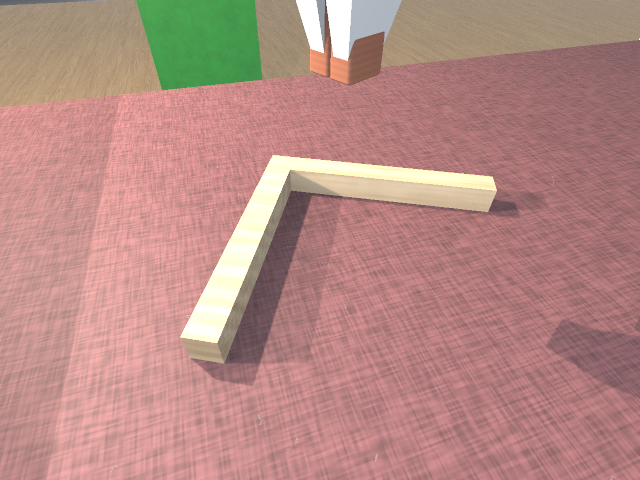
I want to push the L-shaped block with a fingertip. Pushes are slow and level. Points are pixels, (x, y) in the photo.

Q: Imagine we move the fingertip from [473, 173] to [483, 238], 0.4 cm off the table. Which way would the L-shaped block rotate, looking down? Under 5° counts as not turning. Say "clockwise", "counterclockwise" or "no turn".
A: clockwise
